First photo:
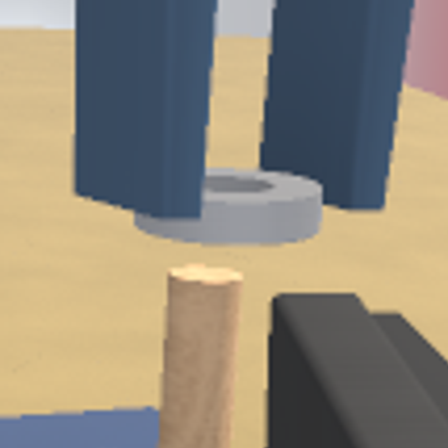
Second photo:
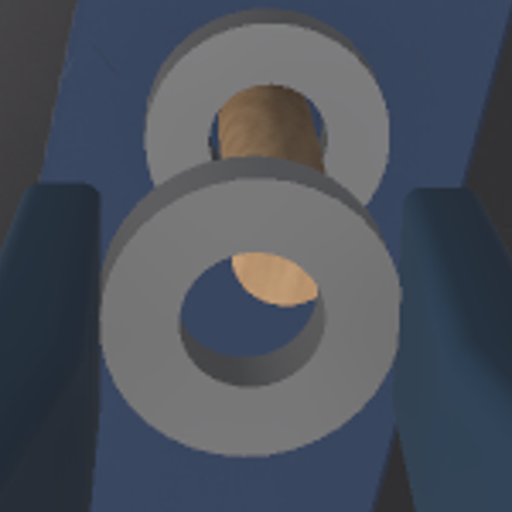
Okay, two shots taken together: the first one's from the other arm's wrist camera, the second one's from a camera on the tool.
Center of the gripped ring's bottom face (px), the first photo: (226, 226)
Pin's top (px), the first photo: (205, 274)
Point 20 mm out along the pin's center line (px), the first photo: (215, 123)
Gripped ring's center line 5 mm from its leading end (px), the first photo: (228, 189)
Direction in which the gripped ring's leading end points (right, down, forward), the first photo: [-0.03, 0.96, 0.29]
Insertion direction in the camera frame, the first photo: [-0.06, 0.96, 0.26]
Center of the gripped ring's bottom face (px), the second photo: (246, 292)
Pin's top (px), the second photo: (287, 253)
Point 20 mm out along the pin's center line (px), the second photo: (305, 354)
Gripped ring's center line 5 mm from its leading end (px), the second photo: (251, 317)
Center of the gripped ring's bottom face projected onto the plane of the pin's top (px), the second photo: (243, 264)
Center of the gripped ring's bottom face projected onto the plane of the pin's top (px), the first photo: (223, 270)
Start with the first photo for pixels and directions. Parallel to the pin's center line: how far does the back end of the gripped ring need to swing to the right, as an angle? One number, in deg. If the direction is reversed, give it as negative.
+2
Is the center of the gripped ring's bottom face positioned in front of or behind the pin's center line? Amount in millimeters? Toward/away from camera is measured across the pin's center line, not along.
Behind, 3.2 mm
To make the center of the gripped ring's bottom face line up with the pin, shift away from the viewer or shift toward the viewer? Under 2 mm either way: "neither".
Toward
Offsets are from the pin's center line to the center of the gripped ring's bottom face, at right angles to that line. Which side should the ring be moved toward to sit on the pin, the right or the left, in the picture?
left
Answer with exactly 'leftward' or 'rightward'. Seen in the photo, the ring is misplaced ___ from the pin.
rightward
